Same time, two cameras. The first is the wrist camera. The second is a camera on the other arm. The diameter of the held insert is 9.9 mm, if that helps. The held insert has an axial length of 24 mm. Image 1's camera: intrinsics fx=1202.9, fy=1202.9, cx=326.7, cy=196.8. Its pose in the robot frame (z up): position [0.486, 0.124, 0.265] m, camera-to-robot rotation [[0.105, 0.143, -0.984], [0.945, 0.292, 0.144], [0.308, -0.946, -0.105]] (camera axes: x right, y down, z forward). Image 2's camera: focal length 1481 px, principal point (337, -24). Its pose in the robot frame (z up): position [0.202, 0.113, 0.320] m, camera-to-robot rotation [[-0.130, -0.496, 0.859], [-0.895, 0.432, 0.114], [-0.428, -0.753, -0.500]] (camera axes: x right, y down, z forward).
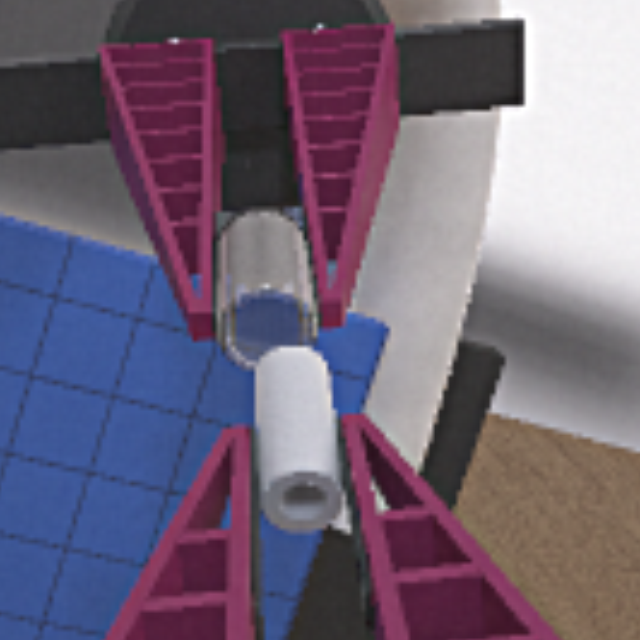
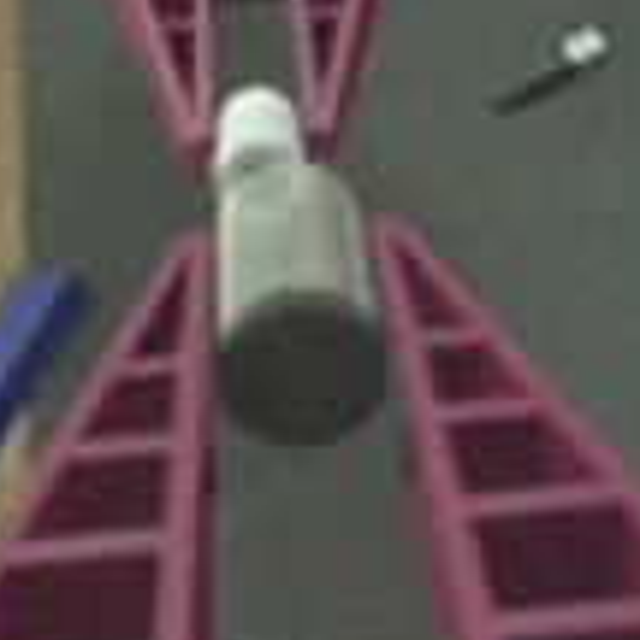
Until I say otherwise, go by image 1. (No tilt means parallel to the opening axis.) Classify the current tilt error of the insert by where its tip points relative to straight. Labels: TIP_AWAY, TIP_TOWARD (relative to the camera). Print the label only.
TIP_TOWARD
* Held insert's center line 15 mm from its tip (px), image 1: (298, 450)
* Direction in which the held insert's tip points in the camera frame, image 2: [0.06, 0.17, -0.98]
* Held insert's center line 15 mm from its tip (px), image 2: (259, 146)
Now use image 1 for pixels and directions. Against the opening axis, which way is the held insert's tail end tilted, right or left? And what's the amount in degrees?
0.0°
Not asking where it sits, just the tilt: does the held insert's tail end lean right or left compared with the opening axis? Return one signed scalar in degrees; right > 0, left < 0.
0.0
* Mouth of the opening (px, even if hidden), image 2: (288, 222)
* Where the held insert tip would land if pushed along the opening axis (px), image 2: (263, 230)
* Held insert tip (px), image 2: (260, 184)
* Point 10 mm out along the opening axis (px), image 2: (285, 181)
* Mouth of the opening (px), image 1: (267, 332)
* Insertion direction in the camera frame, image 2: [0.07, 0.29, -0.96]
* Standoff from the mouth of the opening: 11.3 mm
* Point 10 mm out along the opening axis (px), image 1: (269, 368)
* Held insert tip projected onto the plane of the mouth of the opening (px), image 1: (287, 334)
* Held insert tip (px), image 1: (291, 375)
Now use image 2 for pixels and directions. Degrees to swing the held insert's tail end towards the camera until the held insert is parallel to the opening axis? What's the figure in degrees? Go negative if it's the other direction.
6.7
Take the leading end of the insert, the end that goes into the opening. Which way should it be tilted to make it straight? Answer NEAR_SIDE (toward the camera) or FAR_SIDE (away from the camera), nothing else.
FAR_SIDE
